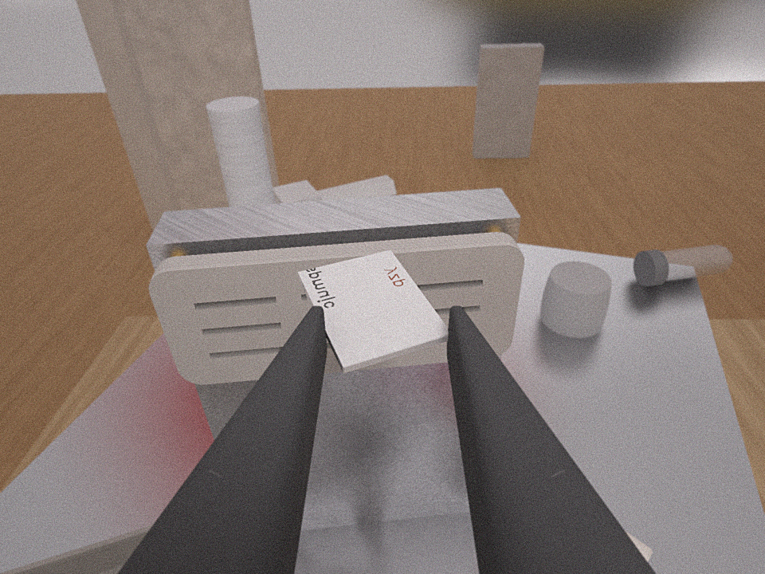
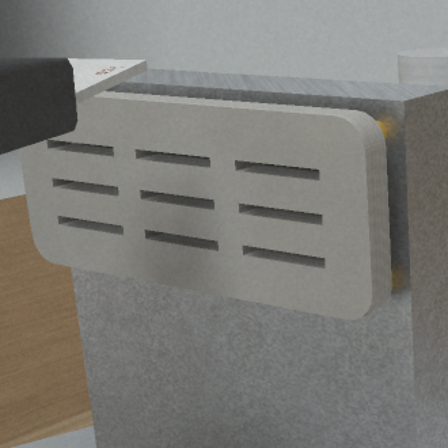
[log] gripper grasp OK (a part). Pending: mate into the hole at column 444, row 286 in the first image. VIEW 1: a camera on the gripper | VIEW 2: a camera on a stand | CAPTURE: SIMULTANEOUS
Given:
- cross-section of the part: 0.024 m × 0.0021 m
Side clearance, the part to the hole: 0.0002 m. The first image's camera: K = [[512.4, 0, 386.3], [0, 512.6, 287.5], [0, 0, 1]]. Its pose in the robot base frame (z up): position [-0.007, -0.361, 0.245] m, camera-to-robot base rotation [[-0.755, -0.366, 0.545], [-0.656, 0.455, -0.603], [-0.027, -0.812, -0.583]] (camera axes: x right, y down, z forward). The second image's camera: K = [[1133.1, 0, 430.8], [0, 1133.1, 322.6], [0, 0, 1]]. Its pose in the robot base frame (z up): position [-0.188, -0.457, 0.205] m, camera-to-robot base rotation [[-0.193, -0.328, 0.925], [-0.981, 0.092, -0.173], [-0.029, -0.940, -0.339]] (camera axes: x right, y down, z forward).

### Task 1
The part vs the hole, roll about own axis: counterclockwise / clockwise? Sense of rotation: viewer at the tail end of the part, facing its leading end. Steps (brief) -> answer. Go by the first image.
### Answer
Across its leading end, its midline runs from (297, 275) to (390, 252)
Matched to the hole, that would run from (298, 276) to (390, 251)
So it's rolled about 2° clockwise
Answer: clockwise
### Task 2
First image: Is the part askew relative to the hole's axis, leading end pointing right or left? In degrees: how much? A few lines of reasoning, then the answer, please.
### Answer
Leading end at (345, 263)
30 mm back along its center line: (395, 346)
If it were straight, that would be at (351, 345)
The difference has a component of 41.5 px right
At about 4.96 px/mm, that's 41.5 / 4.96 = 8.4 mm
Its tail end leans asin(8.4 / 30) = 16° that way, so its leading end points left
Answer: left, 16 degrees
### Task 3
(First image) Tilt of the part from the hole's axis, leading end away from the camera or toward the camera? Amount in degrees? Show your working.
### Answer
If it were straight, the part would be seen about 33° from end-on
It's seen about 41° from end-on
Its tail end leans 41 - 33 = 8° away from the camera, so its leading end points toward the camera
Answer: toward, 8 degrees
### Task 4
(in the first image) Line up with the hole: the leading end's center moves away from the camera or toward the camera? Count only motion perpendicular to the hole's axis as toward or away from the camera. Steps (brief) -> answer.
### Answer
The first image: leading end at (345, 263), hole at (444, 286)
The second image: leading end at (97, 63), hole at (276, 170)
Let g be the gap along the axis, d the offset away from the first image's camera, and s the offset to the right in the first image
s ≈ -25.1 mm
In the first image it looks -12.9 mm out along the axis: 0.61 g + 0.79 d + 0.1 s = -12.9
In the second image it looks -32.9 mm across the axis (down is positive): 0.99 d + 0.14 s = -32.9
Solving: g = 21.4 mm, d = -29.7 mm
Answer: away
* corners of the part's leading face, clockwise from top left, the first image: (297, 271), (390, 249), (390, 256), (298, 278)
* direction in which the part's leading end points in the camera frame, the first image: [-0.40, -0.60, 0.69]
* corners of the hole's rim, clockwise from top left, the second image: (234, 160), (319, 169), (319, 180), (235, 170)
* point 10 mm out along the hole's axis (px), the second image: (247, 179)
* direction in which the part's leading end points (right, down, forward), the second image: [0.25, -0.42, 0.87]
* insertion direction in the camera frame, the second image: [0.53, -0.30, 0.79]
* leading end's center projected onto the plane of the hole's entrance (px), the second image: (167, 52)
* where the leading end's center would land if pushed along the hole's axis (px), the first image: (342, 222)
